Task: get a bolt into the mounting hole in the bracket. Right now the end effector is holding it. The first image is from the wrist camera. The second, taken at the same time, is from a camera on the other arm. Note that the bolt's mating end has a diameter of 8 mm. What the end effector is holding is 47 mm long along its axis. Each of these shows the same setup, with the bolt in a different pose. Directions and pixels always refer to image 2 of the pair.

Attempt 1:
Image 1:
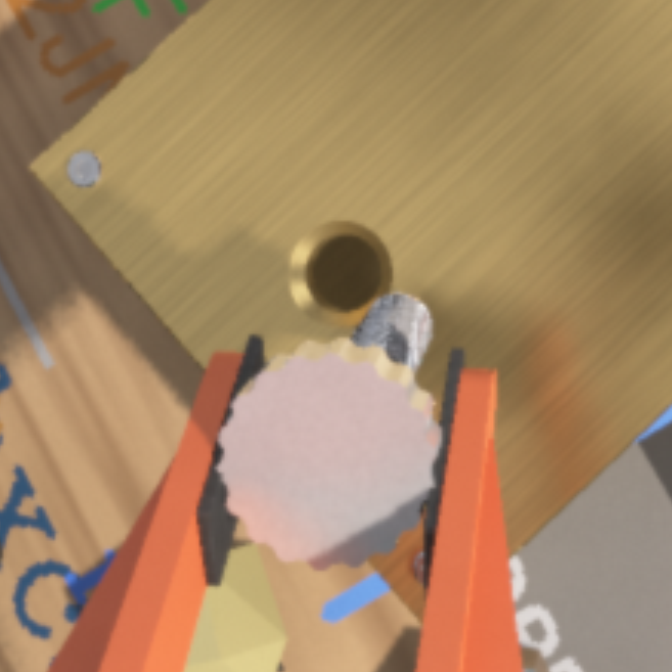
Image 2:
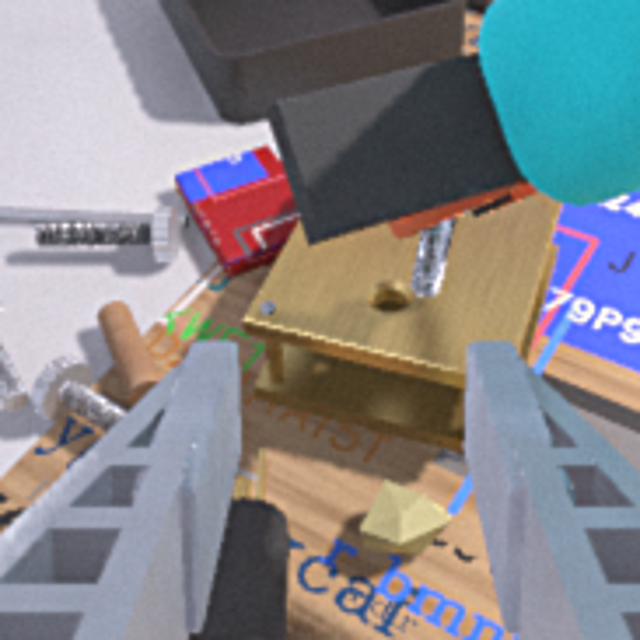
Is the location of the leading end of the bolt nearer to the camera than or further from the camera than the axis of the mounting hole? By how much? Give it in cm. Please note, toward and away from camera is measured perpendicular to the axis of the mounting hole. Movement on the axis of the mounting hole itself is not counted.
nearer, 0.09 cm
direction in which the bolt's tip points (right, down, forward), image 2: [-0.08, 0.63, 0.77]
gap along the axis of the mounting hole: 0.51 cm

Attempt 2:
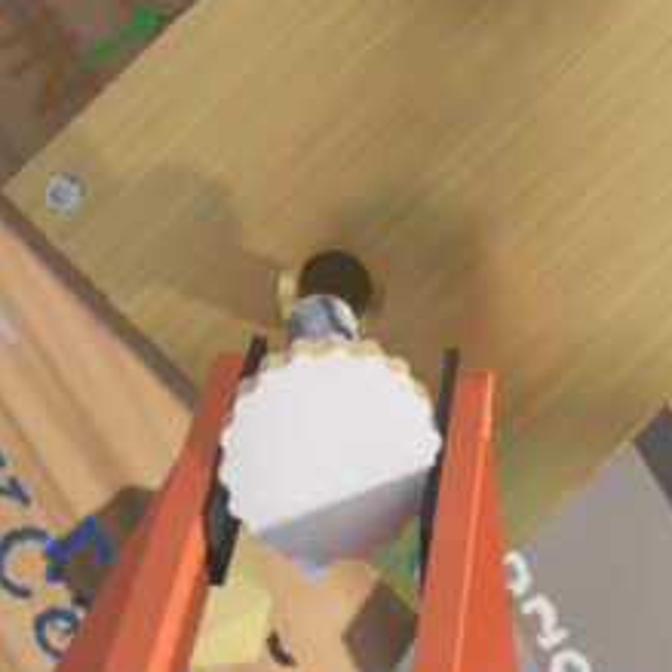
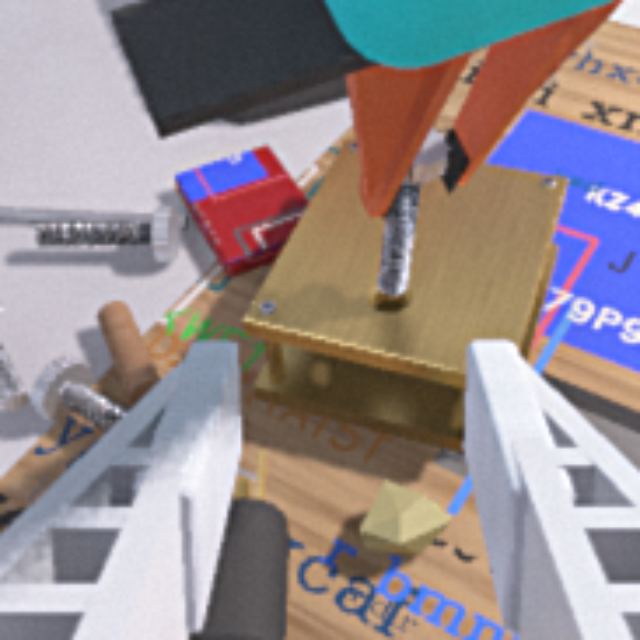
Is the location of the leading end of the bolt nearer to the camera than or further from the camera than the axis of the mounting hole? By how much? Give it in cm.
nearer, 0.25 cm
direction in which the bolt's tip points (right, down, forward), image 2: [-0.08, 0.78, 0.62]
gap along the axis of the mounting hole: 0.66 cm

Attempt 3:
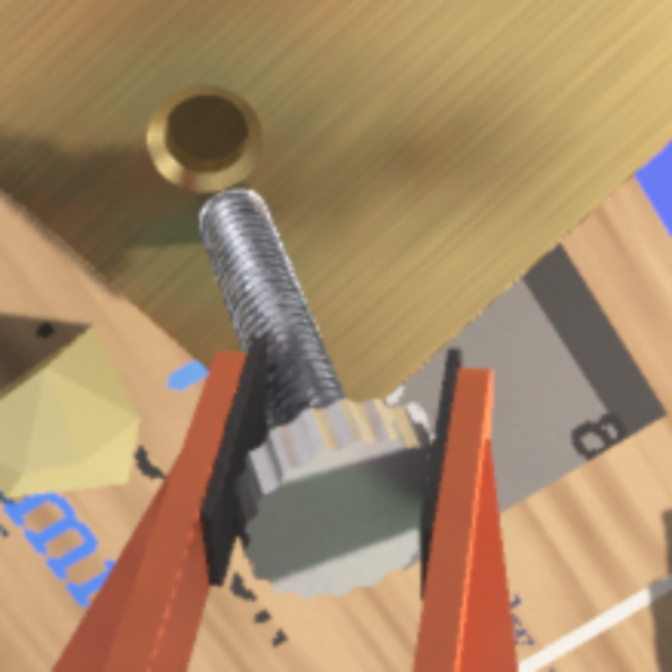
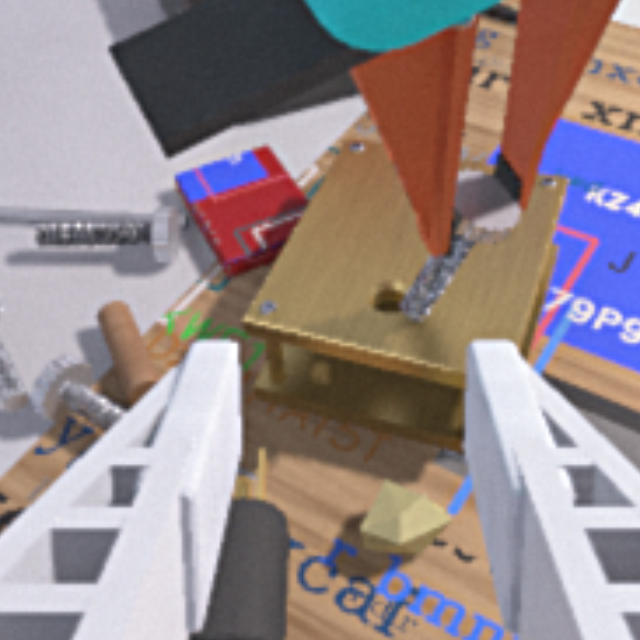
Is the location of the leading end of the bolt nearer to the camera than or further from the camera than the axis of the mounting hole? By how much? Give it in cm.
nearer, 0.62 cm
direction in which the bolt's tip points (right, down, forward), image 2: [-0.32, 0.62, 0.72]
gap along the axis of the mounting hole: 0.15 cm

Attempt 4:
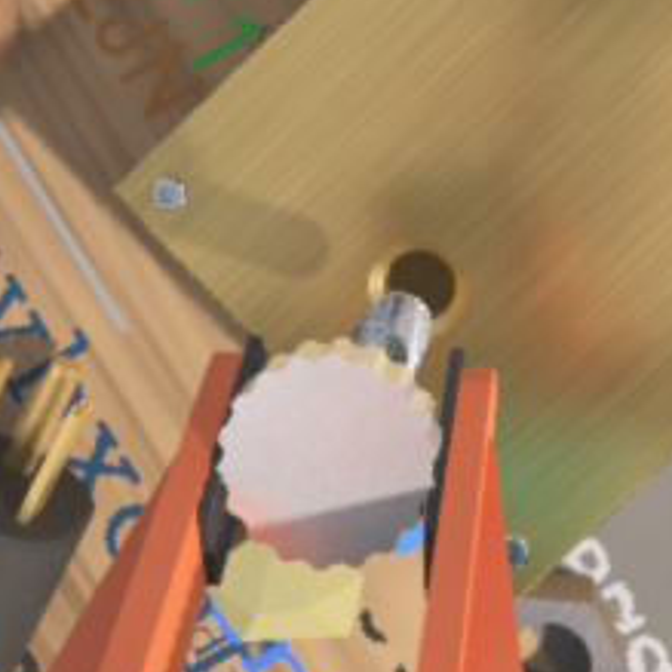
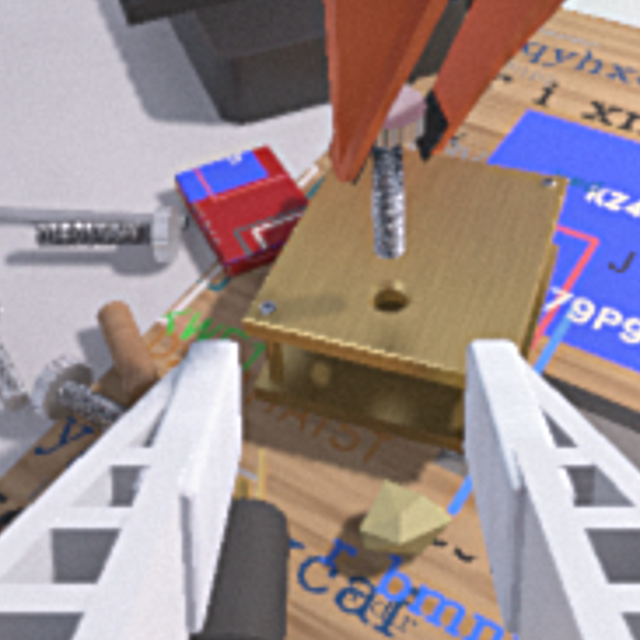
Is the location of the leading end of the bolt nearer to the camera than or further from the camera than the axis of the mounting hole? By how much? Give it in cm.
0.00 cm
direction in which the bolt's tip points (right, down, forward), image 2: [0.04, 0.74, 0.67]
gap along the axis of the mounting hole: 1.81 cm
